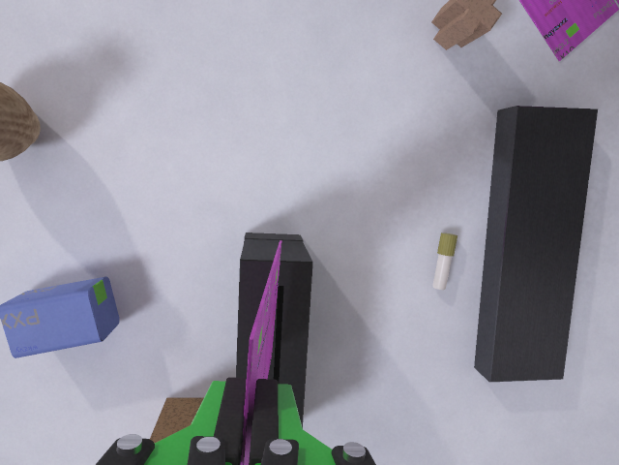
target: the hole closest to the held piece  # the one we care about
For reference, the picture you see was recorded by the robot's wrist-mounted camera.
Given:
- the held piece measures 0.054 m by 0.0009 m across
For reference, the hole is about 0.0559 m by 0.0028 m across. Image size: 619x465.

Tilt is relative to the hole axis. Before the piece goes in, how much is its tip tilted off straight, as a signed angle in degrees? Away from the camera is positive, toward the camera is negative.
-4°
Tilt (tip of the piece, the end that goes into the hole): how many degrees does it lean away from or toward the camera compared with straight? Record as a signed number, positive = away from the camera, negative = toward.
-4°
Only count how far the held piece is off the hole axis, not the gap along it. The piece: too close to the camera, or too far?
Too close
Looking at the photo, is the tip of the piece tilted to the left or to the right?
To the right.
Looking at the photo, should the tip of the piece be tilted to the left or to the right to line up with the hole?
To the left.
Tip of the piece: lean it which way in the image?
Left
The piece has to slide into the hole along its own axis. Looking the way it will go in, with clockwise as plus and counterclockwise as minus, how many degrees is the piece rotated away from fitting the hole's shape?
+2°
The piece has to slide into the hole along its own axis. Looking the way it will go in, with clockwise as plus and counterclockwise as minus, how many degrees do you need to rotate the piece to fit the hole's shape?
-2°
